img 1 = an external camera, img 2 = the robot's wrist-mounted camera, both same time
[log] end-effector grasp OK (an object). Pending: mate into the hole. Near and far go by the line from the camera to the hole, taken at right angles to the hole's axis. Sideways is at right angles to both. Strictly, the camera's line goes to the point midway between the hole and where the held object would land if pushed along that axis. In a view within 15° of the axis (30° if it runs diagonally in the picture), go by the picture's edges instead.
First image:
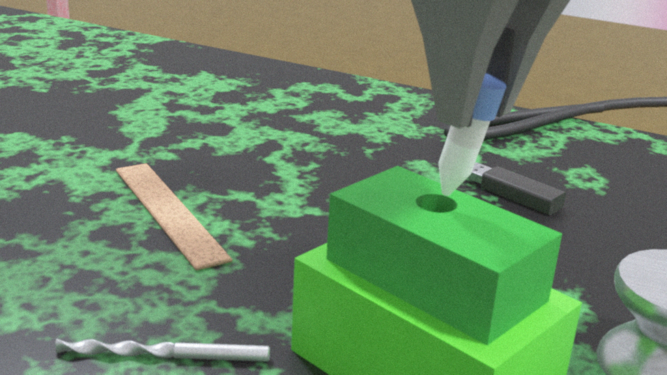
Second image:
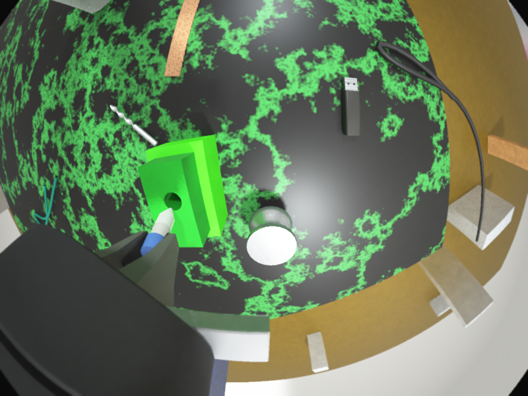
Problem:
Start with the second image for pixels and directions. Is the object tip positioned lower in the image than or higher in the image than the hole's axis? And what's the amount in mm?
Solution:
Lower, 2.4 mm
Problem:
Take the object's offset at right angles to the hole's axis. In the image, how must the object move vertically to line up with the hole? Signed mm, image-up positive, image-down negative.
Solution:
+2.4 mm
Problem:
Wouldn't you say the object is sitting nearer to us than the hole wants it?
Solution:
No
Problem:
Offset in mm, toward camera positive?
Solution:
-2.3 mm
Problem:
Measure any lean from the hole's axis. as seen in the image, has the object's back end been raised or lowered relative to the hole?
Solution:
it's been lowered.
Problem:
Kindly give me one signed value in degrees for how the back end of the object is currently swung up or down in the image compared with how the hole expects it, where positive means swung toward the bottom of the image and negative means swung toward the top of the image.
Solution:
+10.8°
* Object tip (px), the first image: (445, 193)
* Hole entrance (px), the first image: (436, 203)
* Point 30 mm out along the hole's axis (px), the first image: (447, 113)
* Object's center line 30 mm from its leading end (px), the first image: (476, 106)
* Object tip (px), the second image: (170, 209)
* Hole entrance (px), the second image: (172, 201)
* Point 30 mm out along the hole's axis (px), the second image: (151, 225)
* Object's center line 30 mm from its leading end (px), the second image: (156, 243)
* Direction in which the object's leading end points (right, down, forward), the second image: [-0.10, -0.54, 0.83]
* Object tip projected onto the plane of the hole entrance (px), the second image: (173, 206)
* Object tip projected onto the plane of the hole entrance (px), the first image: (444, 207)
